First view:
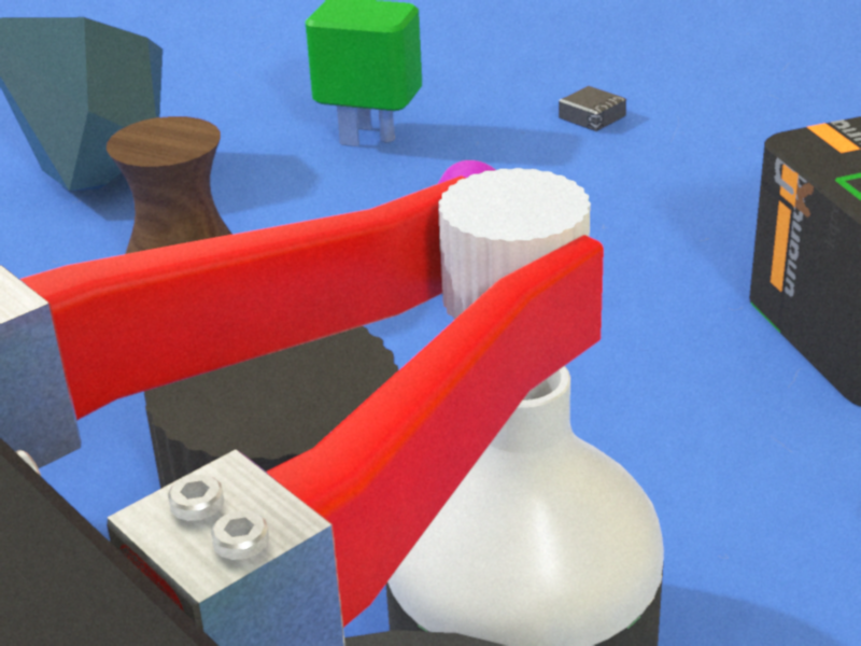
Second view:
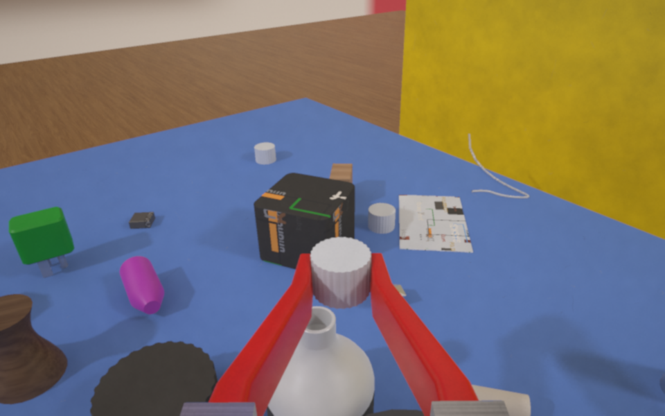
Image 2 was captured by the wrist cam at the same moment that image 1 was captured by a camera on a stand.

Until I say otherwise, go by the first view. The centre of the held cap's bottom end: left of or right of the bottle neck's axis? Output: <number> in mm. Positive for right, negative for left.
-0.9

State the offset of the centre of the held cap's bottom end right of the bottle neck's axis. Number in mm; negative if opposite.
-0.9

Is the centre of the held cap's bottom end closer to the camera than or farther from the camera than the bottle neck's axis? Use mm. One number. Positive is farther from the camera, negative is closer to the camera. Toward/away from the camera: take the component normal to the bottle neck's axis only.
-15.8

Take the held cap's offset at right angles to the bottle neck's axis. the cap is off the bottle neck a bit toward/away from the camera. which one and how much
toward, 15.8 mm
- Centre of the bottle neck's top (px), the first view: (521, 376)
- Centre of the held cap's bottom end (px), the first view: (515, 298)
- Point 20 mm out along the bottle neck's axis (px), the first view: (520, 275)
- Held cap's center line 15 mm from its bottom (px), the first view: (514, 209)
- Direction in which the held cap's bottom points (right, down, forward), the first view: [0.04, 0.84, 0.55]
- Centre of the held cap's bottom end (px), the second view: (341, 289)
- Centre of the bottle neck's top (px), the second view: (316, 318)
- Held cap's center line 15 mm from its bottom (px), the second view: (340, 256)
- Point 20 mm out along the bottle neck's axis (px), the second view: (314, 281)
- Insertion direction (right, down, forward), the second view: [0.02, 0.87, 0.50]
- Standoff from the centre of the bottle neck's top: 25.8 mm
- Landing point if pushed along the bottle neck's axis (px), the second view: (341, 339)
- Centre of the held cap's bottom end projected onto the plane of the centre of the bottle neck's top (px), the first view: (516, 434)

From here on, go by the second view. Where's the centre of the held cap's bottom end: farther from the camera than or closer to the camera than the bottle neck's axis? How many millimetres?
Closer, 12.1 mm
